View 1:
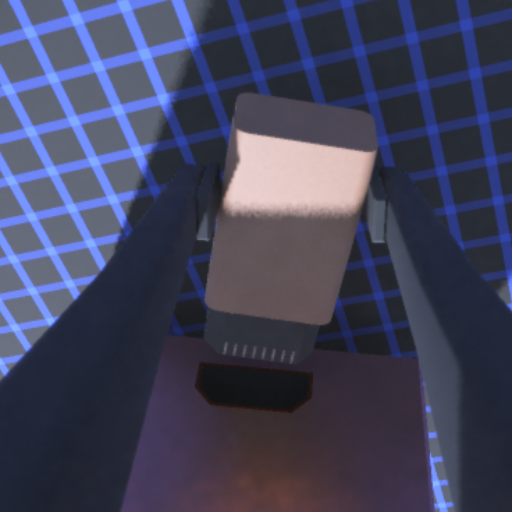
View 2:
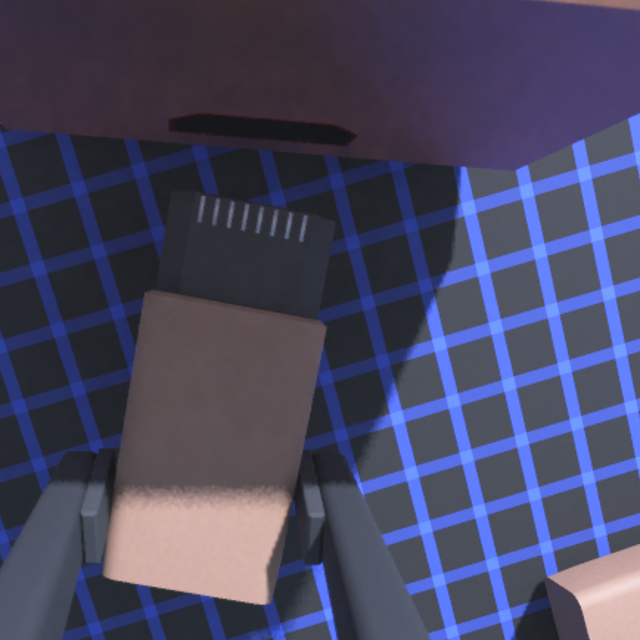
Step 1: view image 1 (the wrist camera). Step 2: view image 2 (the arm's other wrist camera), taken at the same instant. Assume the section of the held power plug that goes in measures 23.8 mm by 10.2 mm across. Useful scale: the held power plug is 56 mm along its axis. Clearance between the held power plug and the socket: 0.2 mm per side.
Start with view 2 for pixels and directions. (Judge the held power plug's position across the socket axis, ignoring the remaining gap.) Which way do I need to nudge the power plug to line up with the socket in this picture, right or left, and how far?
Right, 1 mm
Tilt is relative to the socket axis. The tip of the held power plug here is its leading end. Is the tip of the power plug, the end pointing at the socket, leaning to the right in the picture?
Yes
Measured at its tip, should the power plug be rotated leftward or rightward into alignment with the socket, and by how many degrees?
Leftward, 7°
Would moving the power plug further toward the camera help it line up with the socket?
Yes
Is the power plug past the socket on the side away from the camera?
Yes
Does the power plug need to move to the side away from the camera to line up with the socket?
No
